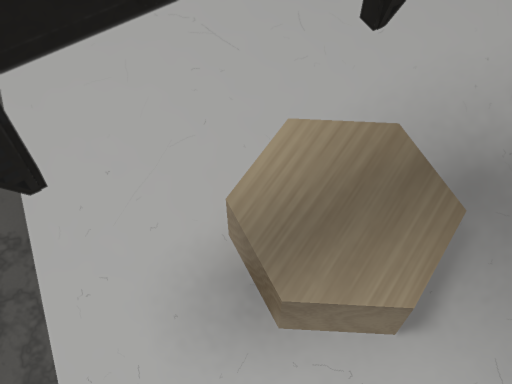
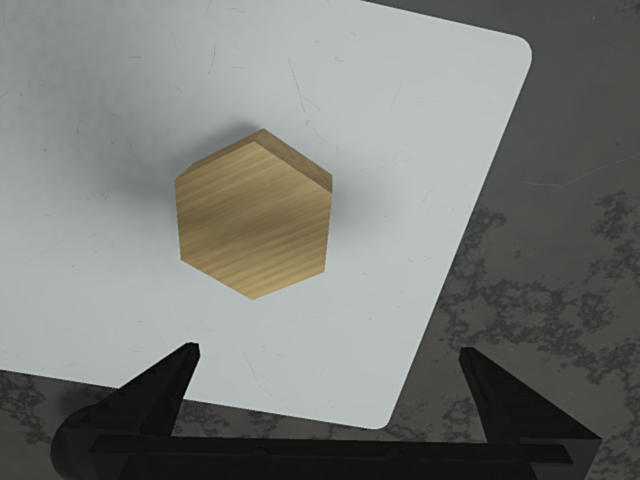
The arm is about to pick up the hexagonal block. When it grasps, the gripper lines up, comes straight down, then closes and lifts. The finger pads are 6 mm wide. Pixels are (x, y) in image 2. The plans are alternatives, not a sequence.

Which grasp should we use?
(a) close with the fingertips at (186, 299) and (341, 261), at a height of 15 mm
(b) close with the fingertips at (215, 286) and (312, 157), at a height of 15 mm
(b)
